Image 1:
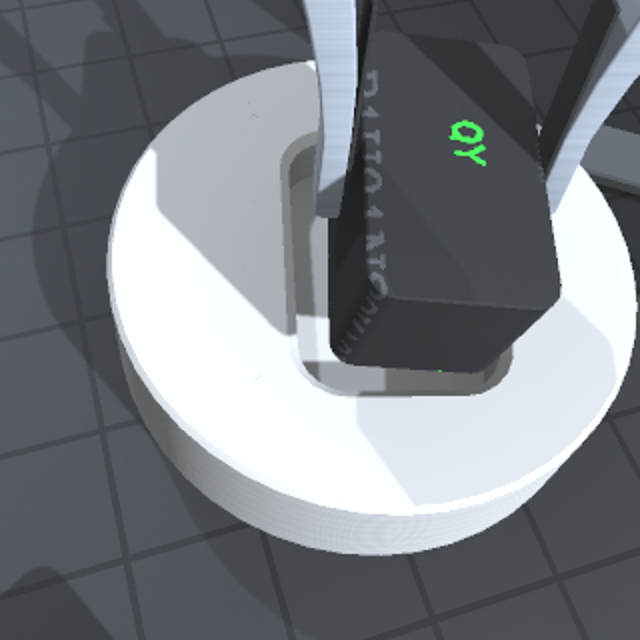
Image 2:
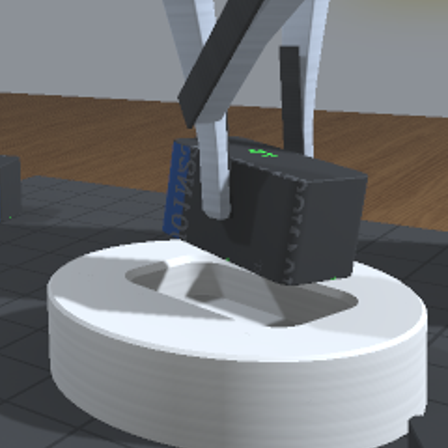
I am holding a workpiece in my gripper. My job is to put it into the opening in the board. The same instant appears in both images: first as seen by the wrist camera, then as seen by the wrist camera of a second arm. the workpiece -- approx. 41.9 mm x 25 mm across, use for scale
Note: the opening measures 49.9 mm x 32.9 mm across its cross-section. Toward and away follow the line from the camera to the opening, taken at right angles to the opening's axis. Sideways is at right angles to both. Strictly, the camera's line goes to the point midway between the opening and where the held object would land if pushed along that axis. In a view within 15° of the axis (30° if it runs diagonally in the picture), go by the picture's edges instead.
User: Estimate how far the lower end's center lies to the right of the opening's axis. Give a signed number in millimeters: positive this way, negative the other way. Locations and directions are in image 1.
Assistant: 2.1
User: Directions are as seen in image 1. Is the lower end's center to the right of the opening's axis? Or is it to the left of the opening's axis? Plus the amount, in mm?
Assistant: Right, 2.1 mm
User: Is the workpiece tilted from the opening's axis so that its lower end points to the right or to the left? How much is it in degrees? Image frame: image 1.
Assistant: Left, 7°
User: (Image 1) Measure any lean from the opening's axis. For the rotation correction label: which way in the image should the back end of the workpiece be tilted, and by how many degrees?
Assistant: Left, 7°
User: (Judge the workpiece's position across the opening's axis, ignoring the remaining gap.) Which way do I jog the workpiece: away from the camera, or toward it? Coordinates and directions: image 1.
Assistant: away
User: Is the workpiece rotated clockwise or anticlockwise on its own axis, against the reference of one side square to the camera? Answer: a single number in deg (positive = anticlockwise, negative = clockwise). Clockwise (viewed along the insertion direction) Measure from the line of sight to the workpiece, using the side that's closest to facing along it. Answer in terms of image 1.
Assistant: 30
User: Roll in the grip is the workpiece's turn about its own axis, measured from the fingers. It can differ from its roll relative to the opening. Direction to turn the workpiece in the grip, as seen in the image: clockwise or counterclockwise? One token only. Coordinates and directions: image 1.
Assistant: counterclockwise
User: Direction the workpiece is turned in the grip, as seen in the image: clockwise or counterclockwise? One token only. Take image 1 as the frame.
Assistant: clockwise
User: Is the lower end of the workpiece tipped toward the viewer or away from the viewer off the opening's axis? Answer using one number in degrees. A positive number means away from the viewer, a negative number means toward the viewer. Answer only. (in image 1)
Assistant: 4
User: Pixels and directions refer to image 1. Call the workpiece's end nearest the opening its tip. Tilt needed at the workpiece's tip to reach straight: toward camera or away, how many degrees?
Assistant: Toward, 4°
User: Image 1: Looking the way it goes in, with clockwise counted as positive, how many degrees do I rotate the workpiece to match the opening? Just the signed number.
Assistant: -3
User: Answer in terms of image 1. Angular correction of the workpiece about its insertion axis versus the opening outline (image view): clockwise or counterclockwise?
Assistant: counterclockwise
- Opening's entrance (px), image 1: (389, 249)
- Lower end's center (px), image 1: (405, 242)
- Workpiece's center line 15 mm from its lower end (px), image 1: (432, 195)
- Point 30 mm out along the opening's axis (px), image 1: (422, 137)
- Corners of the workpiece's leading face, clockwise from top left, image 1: (326, 125), (469, 139), (494, 375), (328, 364)
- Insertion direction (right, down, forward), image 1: [-0.06, 0.60, 0.80]
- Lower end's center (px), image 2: (251, 251)
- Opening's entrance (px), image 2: (234, 286)
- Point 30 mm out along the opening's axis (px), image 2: (232, 175)
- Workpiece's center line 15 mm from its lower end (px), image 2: (259, 195)
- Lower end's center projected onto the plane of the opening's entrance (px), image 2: (252, 292)
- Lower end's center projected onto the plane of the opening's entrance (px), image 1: (393, 277)
